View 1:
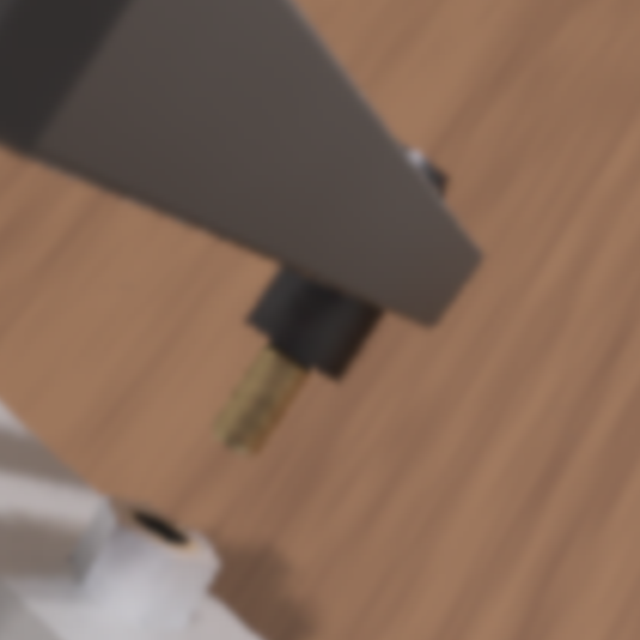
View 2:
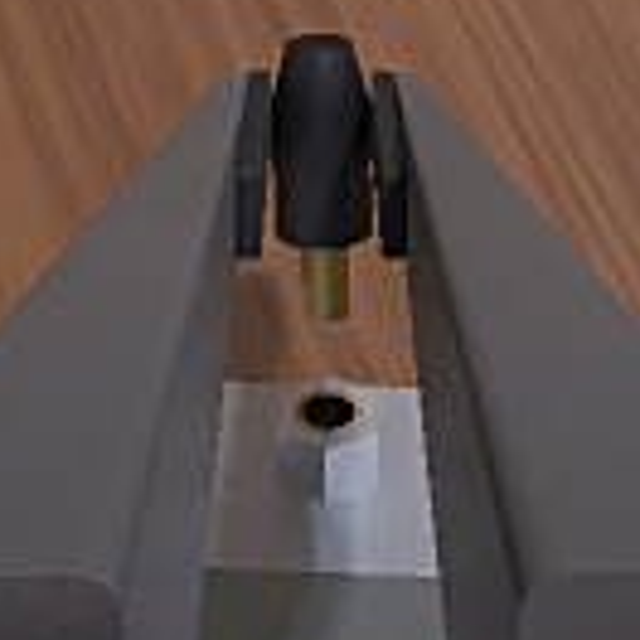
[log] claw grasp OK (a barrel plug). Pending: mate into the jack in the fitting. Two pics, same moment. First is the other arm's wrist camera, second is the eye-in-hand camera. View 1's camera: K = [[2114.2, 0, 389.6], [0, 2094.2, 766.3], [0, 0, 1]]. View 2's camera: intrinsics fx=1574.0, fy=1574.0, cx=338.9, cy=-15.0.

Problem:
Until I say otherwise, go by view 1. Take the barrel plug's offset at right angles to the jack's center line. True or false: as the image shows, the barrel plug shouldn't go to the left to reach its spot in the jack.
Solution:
False

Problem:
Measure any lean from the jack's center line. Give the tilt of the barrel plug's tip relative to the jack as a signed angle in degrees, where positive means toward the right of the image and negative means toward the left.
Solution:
-3°

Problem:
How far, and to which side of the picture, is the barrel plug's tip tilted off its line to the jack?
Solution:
3° to the left

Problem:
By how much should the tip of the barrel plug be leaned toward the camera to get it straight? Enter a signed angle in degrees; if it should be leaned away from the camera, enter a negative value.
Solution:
-8°

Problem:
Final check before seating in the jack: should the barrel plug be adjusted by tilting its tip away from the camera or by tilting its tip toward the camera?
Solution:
It should be adjusted by tilting its tip 8° away from the camera.

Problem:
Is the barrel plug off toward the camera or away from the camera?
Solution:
away from the camera

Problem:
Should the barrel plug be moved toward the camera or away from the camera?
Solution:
toward the camera
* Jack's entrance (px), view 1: (162, 530)
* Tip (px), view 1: (230, 446)
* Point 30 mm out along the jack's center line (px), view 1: (312, 264)
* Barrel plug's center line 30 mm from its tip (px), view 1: (400, 184)
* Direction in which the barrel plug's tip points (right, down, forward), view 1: [-0.55, 0.81, 0.19]
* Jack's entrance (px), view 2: (328, 411)
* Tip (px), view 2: (326, 319)
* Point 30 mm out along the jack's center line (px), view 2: (329, 182)
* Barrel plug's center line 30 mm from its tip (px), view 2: (319, 69)
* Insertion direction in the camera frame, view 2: [0.00, 0.92, 0.38]
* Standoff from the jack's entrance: 10.1 mm
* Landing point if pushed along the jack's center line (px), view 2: (326, 392)
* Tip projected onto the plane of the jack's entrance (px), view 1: (182, 531)

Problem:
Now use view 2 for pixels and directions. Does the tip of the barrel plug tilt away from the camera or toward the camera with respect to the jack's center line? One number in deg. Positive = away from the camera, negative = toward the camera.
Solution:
-8
